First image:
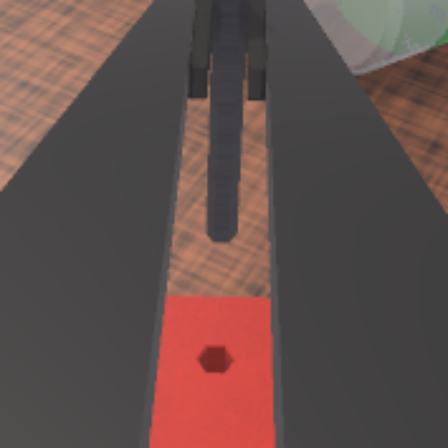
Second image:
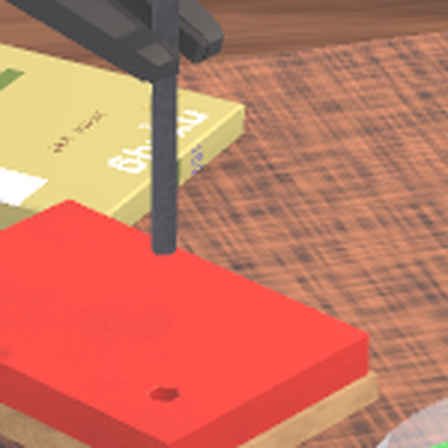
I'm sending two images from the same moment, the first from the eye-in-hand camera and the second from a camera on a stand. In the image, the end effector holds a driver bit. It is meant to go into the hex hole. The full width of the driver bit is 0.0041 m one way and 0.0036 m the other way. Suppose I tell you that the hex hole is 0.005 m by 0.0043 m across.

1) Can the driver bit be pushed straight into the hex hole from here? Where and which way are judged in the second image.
Yes. It's lined up and straight, so guide it straight in.
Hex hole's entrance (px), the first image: [216, 358]
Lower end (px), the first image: [221, 234]
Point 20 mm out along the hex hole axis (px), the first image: [220, 261]
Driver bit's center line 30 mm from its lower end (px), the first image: [228, 56]
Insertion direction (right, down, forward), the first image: [-0.07, 0.85, 0.52]
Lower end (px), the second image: [163, 250]
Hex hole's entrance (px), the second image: [163, 393]
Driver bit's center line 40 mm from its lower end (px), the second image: [165, 15]
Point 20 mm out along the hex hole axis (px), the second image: [164, 281]
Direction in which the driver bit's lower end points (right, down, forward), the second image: [-0.04, 0.89, 0.45]
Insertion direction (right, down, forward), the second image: [-0.04, 0.89, 0.45]
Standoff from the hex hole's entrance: 25.4 mm
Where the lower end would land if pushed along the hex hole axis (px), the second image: [162, 392]
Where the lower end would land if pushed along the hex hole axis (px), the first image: [216, 360]
